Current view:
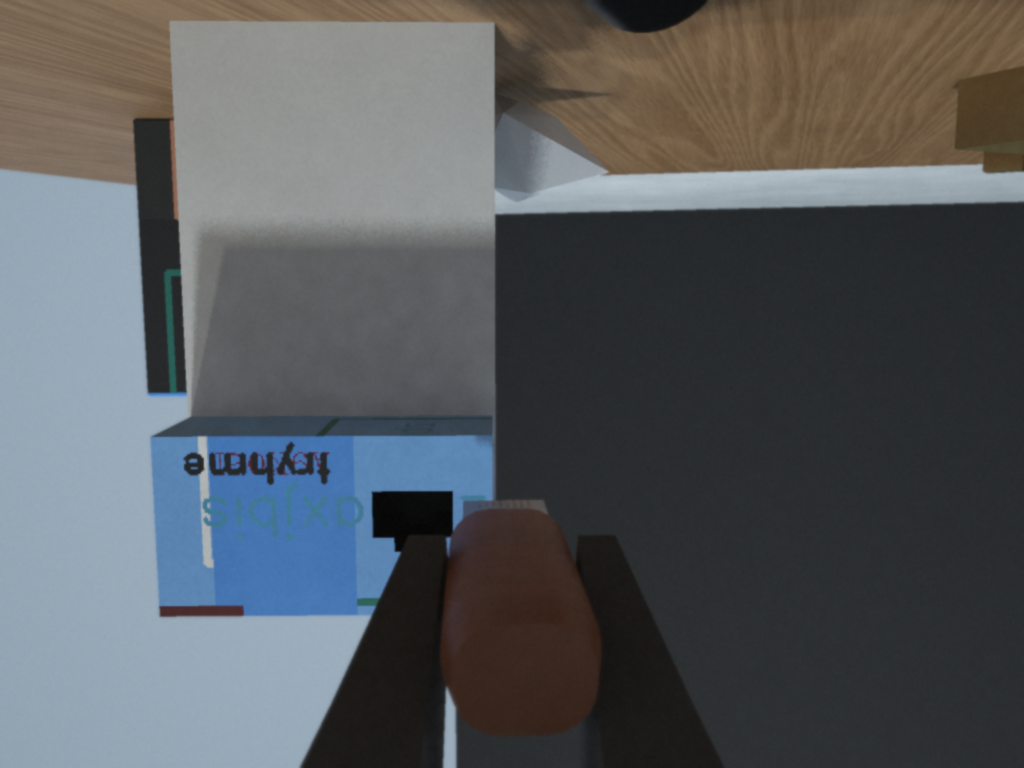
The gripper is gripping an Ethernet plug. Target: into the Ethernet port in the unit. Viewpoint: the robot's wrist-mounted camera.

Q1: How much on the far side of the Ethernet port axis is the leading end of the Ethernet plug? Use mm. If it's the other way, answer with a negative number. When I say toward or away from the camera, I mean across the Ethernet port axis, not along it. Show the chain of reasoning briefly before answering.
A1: Leading end at [503, 522], Ethernet port at [412, 514]
Gap along the axis ≈ 7.6 mm
Pushed straight in, it lands at [502, 508]
Its miss has a component of 18.9 px to the near side
Scale that way ≈ 6.34 px/mm
Offset = 18.9 / 6.34 = 3.0 mm
Answer: -3.0
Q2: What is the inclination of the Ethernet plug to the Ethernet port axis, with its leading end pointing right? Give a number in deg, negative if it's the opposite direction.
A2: -1
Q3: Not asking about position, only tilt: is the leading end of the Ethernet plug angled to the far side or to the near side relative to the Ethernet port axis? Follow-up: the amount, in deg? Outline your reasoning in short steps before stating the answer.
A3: If it were straight, the Ethernet plug would be seen about 16° from end-on
It's seen about 15° from end-on
Its rear end leans 16 - 15 = 1° to the near side, so its leading end points to the far side
Answer: Far side, 1°
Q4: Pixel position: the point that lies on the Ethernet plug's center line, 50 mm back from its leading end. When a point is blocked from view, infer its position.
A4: [522, 664]
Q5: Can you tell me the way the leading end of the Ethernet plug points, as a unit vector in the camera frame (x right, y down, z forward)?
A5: [-0.04, -0.11, 0.99]
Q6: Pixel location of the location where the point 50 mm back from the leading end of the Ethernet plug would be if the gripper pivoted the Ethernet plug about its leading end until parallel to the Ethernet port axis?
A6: [508, 676]
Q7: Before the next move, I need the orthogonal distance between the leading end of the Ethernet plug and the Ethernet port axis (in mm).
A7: 13.9 mm
